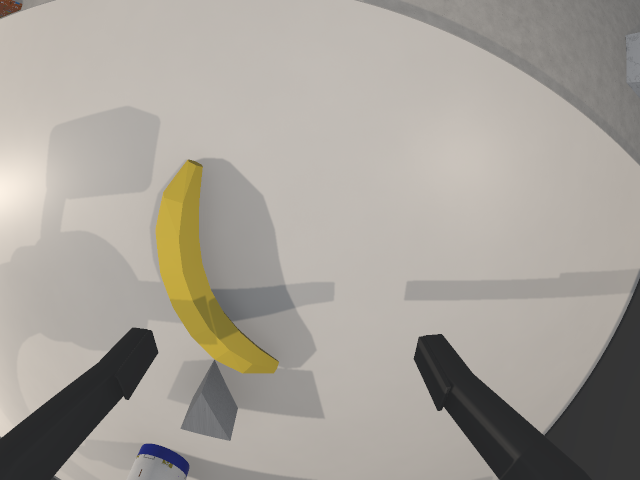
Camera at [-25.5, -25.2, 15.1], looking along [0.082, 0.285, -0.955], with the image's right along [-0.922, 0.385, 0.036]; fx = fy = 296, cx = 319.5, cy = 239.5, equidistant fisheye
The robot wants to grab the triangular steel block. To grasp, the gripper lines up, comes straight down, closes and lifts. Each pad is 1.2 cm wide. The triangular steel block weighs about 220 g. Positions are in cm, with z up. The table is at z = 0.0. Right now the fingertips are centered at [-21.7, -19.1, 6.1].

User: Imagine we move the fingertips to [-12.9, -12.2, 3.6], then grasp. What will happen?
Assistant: The fingers miss it, and close on air.

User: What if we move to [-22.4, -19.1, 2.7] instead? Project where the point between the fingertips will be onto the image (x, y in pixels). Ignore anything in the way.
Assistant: [301, 302]

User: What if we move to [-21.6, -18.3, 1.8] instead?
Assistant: [293, 310]
